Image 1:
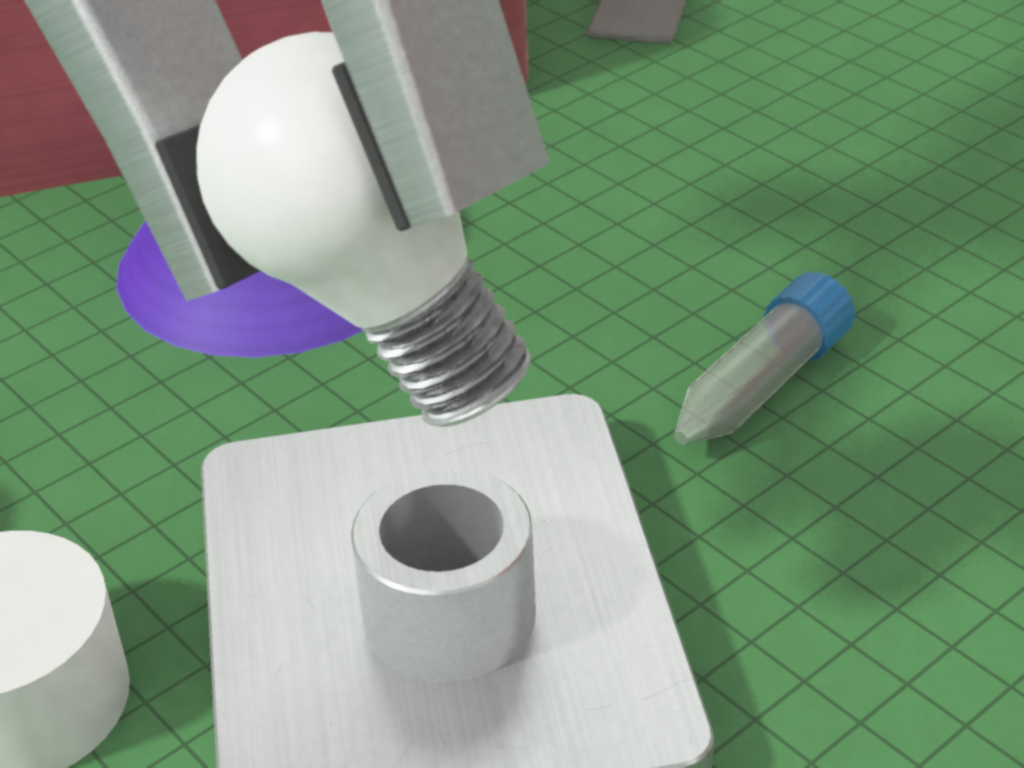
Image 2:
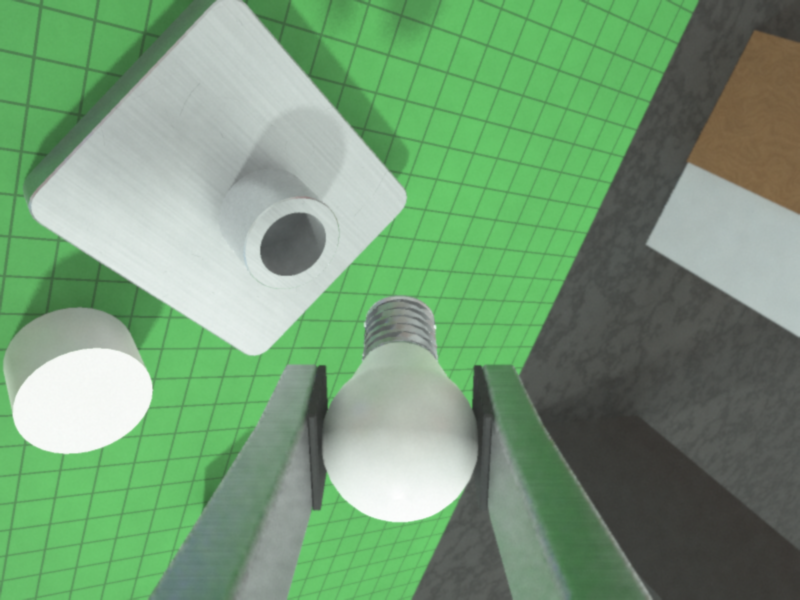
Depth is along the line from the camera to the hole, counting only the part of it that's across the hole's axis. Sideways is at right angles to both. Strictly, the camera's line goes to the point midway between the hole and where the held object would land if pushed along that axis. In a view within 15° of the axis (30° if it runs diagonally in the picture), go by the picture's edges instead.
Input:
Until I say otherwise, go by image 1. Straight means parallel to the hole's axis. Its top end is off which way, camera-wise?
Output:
Away from the camera.
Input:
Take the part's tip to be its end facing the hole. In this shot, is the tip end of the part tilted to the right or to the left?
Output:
It's tilted to the right.
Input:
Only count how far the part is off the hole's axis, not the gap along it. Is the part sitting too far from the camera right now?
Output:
No
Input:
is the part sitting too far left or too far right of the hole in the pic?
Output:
too far right
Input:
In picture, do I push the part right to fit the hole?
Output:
No
